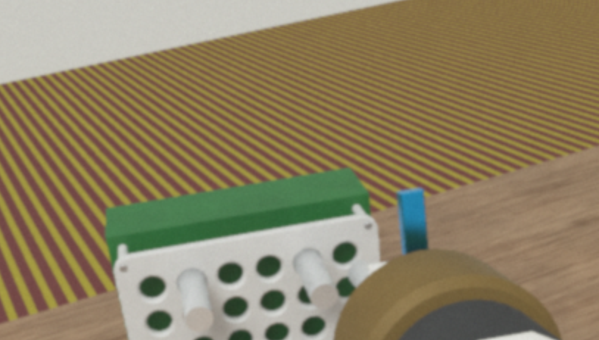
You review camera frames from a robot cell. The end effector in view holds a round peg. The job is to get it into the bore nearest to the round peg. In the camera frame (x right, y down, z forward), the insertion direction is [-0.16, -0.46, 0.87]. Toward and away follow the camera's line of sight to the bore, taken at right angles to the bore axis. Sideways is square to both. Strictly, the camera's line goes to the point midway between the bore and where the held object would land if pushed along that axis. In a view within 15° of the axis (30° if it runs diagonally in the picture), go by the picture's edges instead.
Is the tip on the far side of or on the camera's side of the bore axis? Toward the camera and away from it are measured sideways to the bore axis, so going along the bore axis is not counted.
Far side

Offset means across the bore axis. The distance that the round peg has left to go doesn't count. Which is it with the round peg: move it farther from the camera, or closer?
Move it closer to the camera, 2 mm.

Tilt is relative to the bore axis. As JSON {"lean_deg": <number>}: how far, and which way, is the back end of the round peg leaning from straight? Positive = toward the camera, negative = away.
{"lean_deg": 10}

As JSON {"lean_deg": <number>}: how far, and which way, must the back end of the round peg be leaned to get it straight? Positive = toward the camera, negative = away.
{"lean_deg": -10}
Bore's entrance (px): (345, 255)
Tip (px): (361, 272)
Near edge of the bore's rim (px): (339, 245)
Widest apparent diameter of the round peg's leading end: 27 px
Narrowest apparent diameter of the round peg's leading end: 25 px
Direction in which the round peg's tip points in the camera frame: [-0.14, -0.29, 0.95]
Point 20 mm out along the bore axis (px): (354, 271)
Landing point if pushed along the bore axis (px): (350, 255)
